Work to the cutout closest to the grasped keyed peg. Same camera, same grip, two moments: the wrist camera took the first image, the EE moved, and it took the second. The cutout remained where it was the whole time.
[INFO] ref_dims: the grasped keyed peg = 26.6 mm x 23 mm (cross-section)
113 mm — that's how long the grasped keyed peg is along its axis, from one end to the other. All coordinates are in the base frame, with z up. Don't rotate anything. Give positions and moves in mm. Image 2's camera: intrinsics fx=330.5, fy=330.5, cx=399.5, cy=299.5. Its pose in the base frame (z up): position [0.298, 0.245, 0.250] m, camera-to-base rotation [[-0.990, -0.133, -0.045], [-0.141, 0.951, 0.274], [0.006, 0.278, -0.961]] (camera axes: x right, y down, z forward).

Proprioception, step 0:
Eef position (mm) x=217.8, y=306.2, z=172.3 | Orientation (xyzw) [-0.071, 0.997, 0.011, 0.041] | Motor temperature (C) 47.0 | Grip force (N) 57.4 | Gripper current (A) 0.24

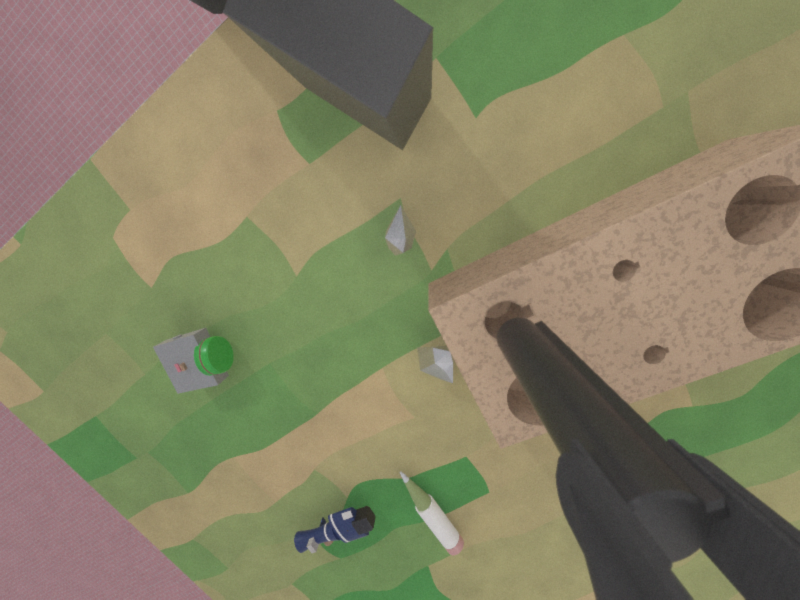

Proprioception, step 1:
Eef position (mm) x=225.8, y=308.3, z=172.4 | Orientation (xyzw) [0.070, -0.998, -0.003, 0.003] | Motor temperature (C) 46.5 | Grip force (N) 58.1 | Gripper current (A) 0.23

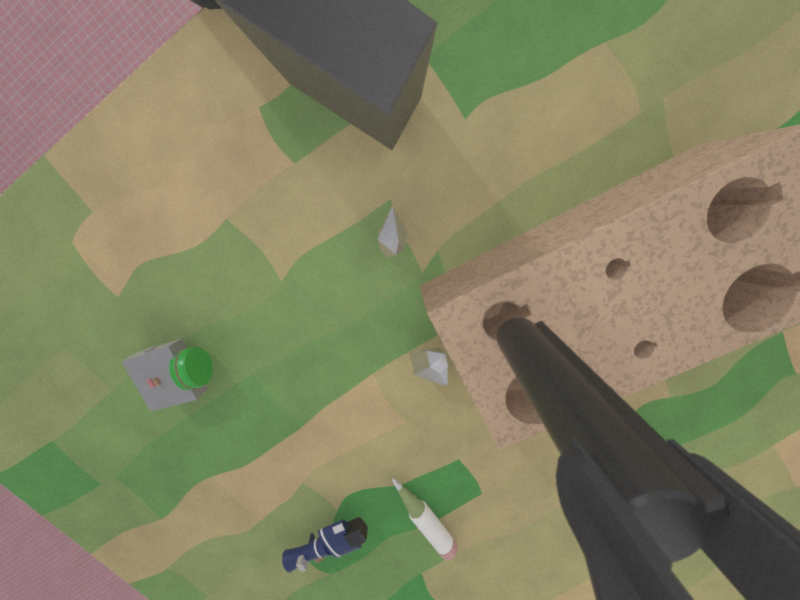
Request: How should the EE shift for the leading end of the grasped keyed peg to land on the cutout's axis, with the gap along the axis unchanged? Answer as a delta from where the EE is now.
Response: x=4.2, y=-3.4, z=0.0

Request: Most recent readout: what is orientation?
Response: [0.070, -0.998, -0.003, 0.003]

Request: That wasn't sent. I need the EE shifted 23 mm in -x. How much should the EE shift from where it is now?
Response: x=-23.0, y=0.0, z=0.0
